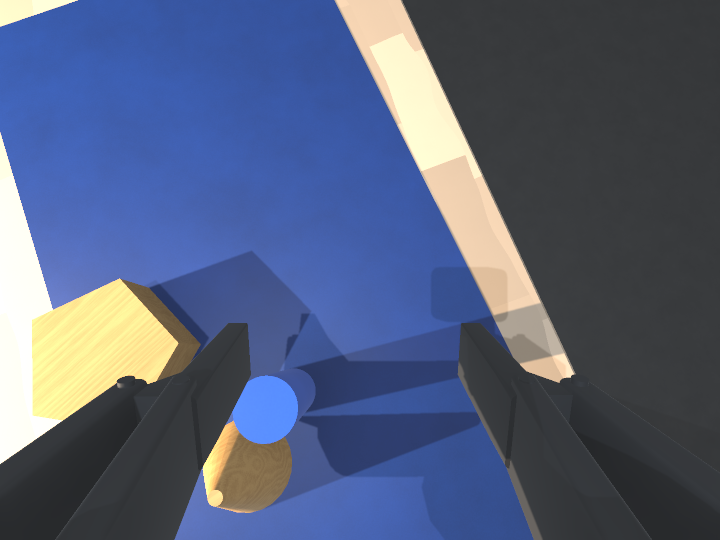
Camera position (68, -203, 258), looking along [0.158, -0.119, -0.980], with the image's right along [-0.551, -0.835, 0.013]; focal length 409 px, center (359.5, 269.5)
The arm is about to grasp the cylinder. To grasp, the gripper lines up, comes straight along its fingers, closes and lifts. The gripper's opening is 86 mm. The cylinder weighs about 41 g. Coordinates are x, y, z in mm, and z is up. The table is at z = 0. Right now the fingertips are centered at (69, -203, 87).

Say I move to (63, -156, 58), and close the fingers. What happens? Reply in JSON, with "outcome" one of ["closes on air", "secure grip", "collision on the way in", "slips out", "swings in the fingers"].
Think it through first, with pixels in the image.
Open fingertips: (183, 419) and (369, 419)
Their height above the table: 58 mm
Way in: clear.
The fingers overlap it by 21 mm from their tips.
Width at the pads: 26 mm
Once gripped, the pads press on it head-on.
Weight: about 41 g
Center of mass: (281, 398)
The pads can hold that.
Answer: {"outcome": "secure grip"}

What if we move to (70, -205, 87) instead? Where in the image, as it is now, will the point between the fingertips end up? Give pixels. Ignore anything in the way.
(357, 345)

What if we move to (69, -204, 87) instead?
(356, 348)

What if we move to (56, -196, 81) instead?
(357, 387)

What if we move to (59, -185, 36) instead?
(336, 385)

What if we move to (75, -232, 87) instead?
(404, 299)

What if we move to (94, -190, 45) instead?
(306, 322)

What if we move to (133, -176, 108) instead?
(201, 245)

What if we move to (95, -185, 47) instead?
(296, 327)
